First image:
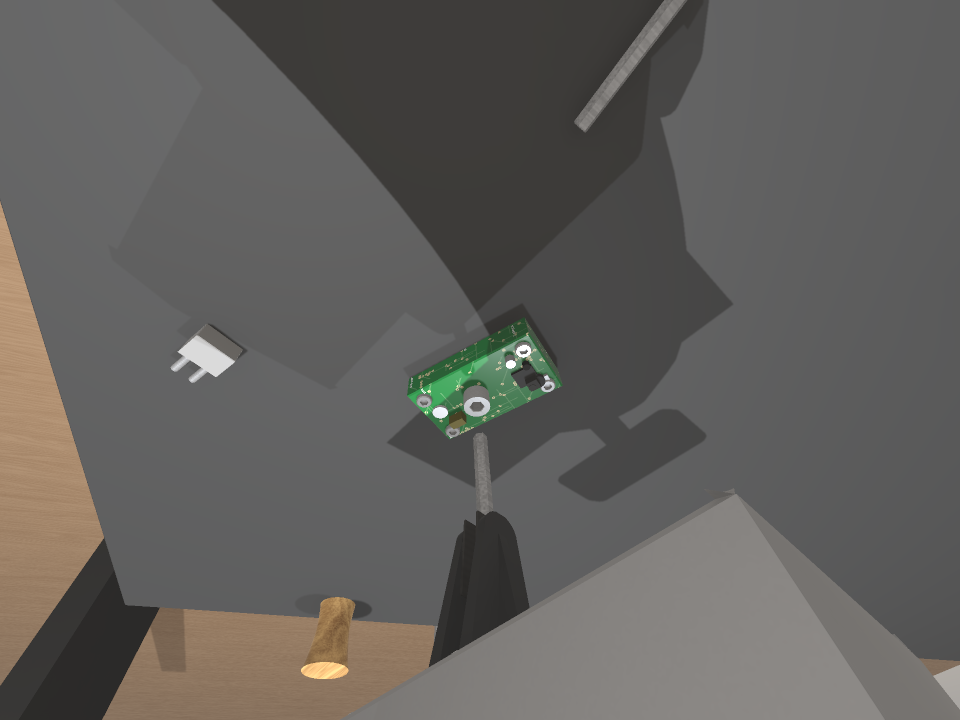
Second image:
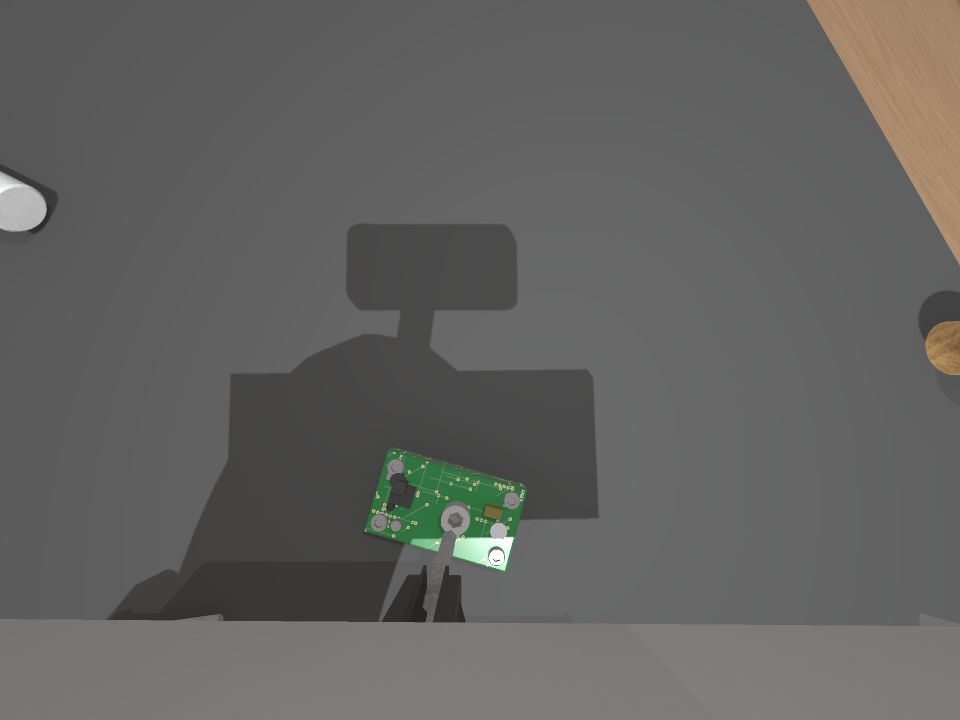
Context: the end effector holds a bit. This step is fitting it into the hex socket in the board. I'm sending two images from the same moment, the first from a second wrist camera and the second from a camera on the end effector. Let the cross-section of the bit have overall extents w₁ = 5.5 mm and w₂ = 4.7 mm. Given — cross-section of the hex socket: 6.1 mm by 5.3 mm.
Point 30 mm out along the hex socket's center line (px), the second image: (450, 547)
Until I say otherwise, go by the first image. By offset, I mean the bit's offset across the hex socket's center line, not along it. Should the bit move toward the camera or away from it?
away
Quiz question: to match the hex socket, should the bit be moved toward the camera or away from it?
Away from it
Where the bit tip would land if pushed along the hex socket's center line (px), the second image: (452, 522)
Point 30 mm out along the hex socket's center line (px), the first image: (481, 461)
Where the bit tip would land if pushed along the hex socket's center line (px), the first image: (477, 404)
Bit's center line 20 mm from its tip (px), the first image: (482, 476)
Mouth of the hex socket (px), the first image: (477, 406)
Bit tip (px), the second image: (449, 537)
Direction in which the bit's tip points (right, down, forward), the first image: [-0.06, -0.56, 0.82]
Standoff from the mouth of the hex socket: 18.5 mm
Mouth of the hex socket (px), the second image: (455, 520)
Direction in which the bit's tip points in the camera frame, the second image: [0.00, 0.07, 1.00]
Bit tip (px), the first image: (480, 436)
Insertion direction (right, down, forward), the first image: [-0.07, -0.59, 0.81]
